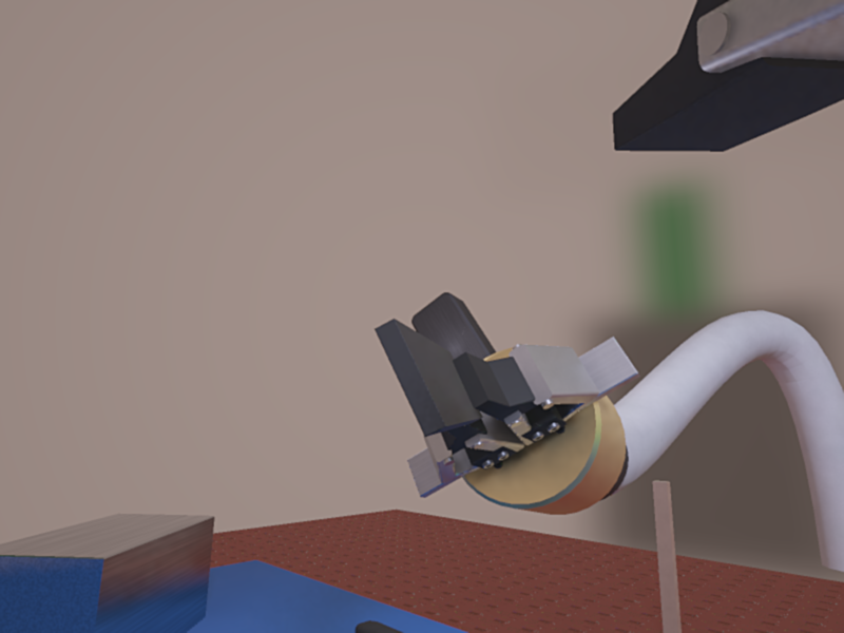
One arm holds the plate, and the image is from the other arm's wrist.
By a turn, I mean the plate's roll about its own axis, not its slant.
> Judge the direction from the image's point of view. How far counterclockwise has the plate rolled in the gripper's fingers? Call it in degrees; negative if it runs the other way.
-4
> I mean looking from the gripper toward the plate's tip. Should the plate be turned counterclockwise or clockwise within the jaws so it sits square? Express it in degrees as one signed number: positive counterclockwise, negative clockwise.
-4
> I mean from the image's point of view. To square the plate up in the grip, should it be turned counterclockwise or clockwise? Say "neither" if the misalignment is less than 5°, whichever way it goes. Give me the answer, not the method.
neither
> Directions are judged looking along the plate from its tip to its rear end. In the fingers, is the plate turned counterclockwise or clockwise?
Clockwise
